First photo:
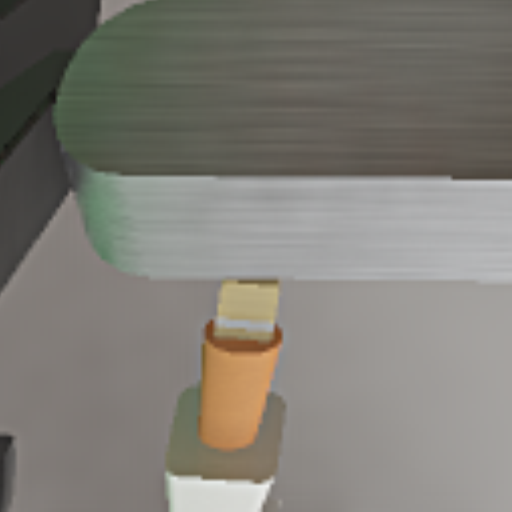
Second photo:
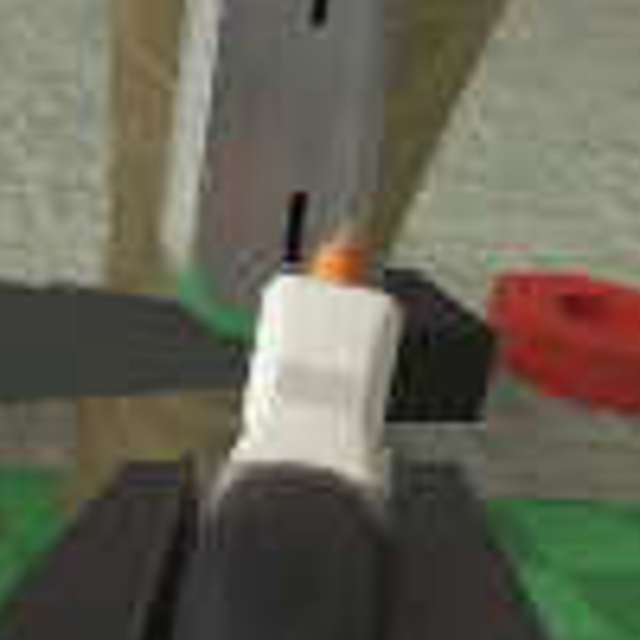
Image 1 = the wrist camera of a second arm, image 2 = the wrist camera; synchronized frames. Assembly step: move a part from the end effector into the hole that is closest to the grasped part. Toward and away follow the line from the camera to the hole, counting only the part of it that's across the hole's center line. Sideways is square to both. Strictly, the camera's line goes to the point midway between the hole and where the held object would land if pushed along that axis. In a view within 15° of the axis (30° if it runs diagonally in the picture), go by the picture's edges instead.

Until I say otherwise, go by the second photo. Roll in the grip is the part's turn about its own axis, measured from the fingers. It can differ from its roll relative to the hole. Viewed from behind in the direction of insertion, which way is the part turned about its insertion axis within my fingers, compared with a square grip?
Clockwise
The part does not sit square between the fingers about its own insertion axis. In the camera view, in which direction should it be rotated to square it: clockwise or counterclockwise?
Counterclockwise
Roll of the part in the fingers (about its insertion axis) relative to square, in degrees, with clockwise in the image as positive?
11°
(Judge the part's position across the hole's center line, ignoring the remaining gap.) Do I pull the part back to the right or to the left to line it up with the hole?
left
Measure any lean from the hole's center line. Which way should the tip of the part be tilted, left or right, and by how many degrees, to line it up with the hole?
Left, 11 degrees
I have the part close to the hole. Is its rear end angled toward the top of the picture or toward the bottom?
Bottom
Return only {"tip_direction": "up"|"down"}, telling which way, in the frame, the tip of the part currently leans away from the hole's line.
{"tip_direction": "up"}
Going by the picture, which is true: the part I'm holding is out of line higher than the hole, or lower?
higher
